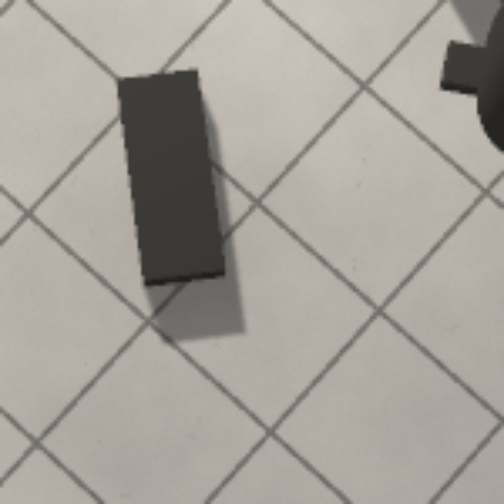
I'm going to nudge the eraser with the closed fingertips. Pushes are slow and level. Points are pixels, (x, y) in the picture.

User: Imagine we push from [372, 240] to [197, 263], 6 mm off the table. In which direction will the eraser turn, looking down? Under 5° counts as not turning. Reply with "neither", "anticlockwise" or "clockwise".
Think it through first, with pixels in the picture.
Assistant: In the picture, it goes mostly left.
The center of mass is at [170, 178].
The push's line passes below the center of mass.
Pushing left, below the center of mass, turns it clockwise.
Answer: clockwise
